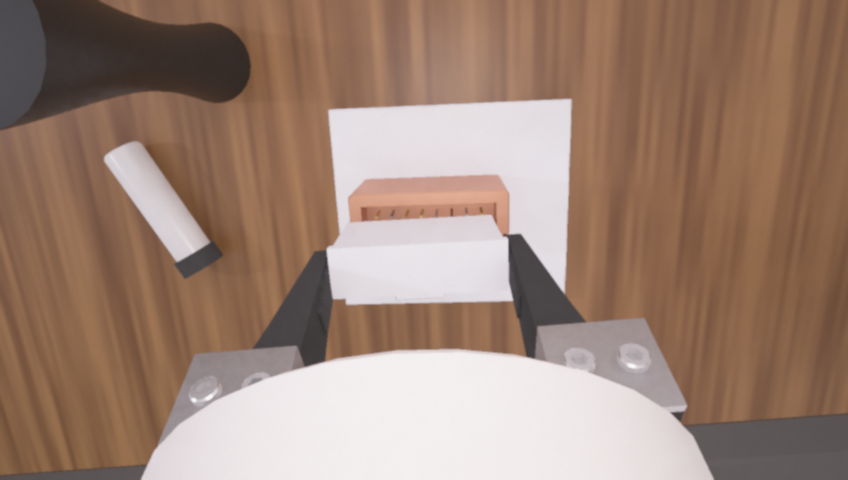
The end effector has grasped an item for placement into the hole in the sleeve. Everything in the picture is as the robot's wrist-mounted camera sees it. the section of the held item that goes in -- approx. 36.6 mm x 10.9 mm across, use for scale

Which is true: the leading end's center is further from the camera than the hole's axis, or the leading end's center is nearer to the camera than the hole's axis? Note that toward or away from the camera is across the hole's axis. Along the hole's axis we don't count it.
further
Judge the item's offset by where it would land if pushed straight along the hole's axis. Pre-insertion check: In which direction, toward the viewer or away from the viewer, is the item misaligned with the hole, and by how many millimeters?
Away from the viewer, 1 mm
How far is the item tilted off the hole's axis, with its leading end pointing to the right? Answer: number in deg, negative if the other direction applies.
-2
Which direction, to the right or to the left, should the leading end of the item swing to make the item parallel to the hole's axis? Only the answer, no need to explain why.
right
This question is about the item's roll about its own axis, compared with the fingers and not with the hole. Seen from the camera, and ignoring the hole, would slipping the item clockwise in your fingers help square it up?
No
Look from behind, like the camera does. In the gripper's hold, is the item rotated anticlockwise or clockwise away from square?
It's rotated clockwise by 2 degrees.
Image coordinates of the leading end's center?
(420, 239)
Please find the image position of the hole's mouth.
(428, 225)
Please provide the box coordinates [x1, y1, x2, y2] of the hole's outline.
[360, 202, 496, 246]
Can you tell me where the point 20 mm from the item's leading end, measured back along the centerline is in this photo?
(418, 263)
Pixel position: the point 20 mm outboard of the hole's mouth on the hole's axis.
(425, 246)
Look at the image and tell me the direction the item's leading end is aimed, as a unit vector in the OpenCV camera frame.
[0.01, -0.28, 0.96]
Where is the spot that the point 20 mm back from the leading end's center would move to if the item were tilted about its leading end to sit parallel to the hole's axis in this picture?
(415, 264)
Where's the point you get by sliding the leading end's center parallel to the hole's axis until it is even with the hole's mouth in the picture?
(422, 229)
